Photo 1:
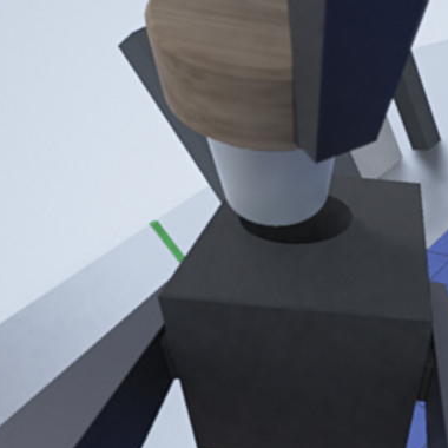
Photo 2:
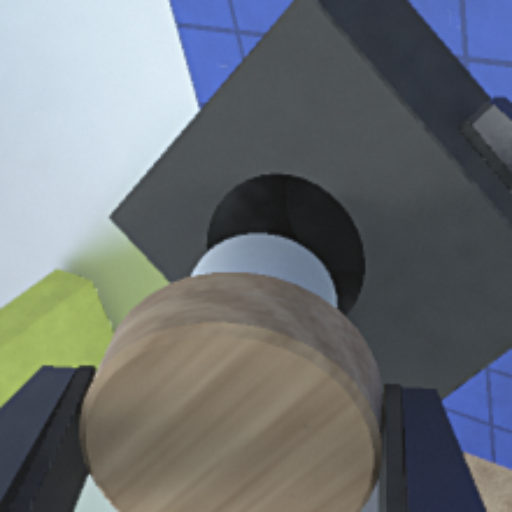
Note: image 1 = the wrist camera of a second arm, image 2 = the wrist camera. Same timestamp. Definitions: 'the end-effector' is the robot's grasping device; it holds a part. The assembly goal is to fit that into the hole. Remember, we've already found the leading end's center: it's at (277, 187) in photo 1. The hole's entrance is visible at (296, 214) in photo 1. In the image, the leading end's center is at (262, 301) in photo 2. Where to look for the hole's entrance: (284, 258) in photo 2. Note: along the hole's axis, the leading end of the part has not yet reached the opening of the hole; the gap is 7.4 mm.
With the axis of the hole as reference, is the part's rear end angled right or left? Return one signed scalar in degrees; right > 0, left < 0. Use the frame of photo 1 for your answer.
0

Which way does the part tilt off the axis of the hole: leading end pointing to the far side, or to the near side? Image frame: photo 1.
Far side

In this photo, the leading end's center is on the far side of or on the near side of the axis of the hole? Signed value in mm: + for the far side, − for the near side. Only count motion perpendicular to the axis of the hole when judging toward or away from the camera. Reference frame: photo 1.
-1.8

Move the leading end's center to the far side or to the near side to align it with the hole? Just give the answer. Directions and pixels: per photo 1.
Far side
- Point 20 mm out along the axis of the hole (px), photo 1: (294, 125)
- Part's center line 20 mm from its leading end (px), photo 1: (272, 104)
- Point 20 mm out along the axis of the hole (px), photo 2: (230, 301)
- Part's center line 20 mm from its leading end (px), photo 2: (246, 378)
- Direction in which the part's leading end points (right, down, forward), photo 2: [0.02, -0.58, 0.82]
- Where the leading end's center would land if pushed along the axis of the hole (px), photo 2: (280, 285)
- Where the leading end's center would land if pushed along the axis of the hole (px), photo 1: (278, 218)
